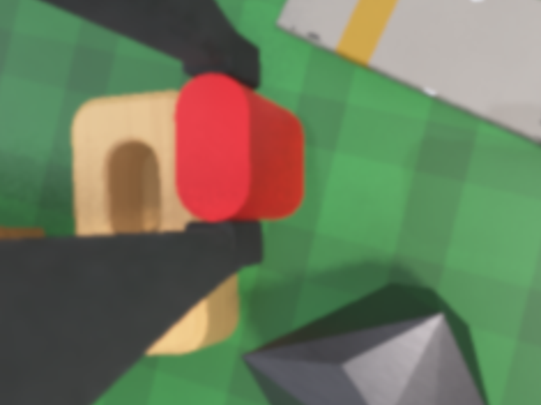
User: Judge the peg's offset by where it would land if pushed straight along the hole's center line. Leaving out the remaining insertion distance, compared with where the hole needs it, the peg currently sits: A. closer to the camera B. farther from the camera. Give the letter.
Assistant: A
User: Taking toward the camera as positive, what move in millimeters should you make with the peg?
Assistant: -33 mm
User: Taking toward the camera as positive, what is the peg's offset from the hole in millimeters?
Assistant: 33 mm
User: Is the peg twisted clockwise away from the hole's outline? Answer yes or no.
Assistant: Yes
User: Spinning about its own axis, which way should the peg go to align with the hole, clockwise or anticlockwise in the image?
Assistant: It should go anticlockwise.
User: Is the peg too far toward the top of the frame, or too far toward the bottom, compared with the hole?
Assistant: Too far toward the top
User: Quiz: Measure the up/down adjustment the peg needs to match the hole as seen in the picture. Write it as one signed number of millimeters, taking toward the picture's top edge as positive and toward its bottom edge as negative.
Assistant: -12 mm
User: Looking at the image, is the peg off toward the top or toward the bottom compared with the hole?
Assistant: It's off toward the top of the image.
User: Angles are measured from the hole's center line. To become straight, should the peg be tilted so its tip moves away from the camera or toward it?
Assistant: It should be tilted so its tip moves toward the camera.
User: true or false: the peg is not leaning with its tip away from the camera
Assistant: false
